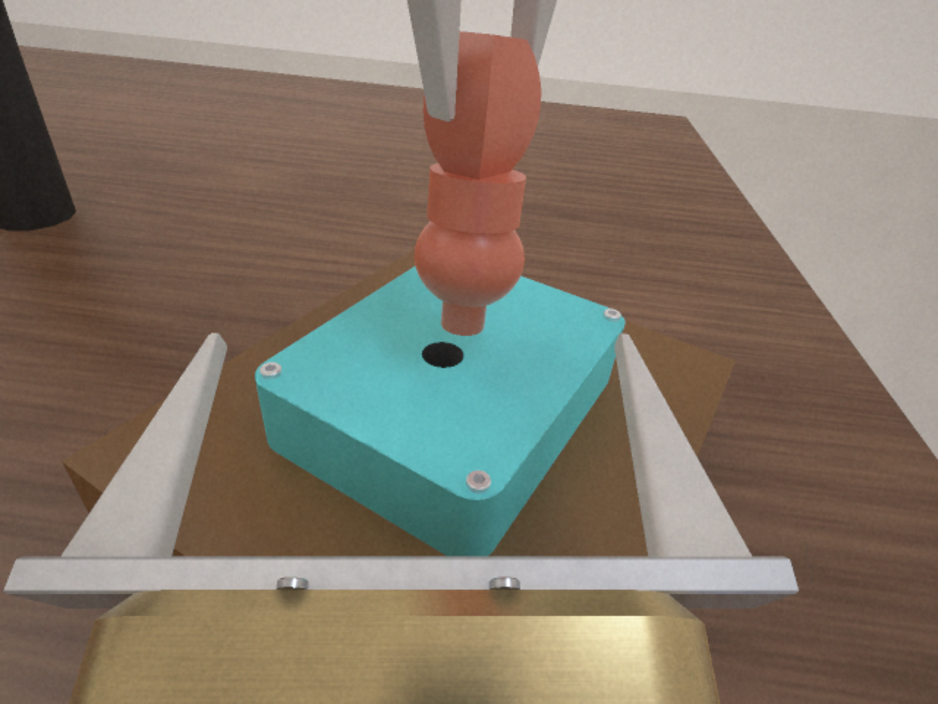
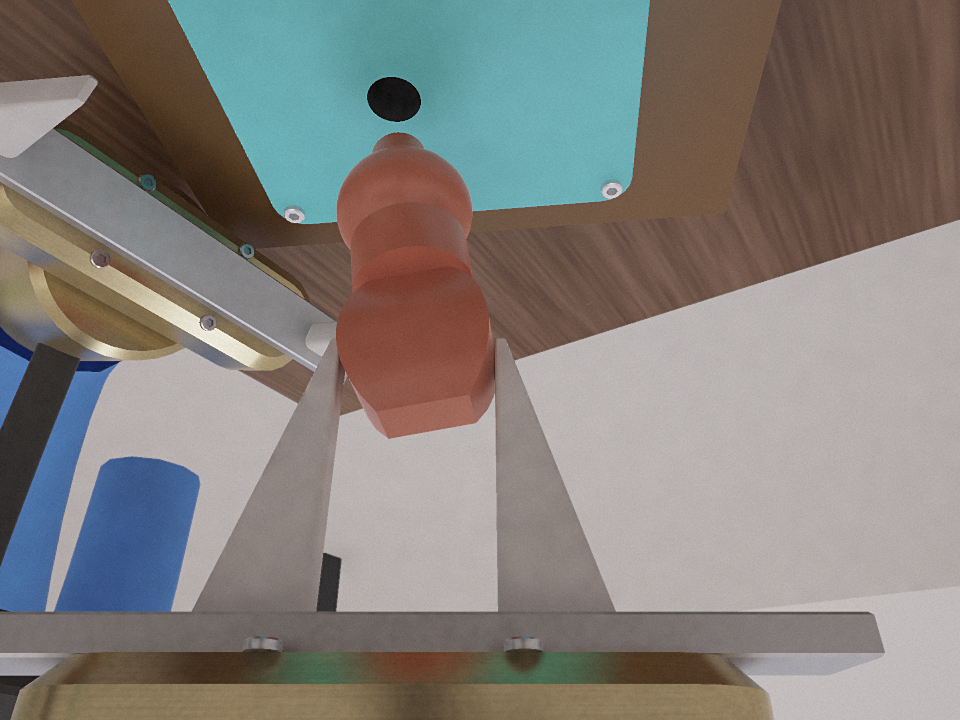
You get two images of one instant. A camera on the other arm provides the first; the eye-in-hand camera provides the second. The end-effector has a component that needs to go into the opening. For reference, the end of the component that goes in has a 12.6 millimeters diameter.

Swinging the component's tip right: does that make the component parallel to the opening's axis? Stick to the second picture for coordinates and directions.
yes

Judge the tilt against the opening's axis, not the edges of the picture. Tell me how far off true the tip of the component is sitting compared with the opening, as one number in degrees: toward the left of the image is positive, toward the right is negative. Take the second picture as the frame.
7°

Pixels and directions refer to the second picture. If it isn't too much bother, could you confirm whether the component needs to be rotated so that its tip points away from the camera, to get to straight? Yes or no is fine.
No

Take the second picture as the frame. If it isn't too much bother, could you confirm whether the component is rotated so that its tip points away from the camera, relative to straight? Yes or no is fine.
Yes

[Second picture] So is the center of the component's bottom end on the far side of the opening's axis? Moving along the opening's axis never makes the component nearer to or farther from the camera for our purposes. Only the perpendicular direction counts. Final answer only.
yes

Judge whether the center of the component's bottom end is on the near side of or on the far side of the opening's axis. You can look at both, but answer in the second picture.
far side
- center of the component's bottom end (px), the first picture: (462, 326)
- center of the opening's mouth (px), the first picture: (442, 354)
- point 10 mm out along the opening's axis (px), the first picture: (444, 327)
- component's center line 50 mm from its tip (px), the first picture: (481, 144)
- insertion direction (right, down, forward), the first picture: [-0.07, 0.79, 0.60]
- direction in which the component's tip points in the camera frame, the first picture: [-0.10, 0.88, 0.47]
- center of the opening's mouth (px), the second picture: (394, 100)
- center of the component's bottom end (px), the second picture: (398, 153)
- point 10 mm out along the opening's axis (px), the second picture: (391, 128)
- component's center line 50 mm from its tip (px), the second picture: (416, 315)
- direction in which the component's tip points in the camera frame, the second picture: [-0.14, -0.80, 0.58]
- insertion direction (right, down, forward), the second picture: [0.00, -0.85, 0.52]
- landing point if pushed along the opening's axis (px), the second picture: (401, 118)
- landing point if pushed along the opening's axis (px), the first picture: (459, 360)
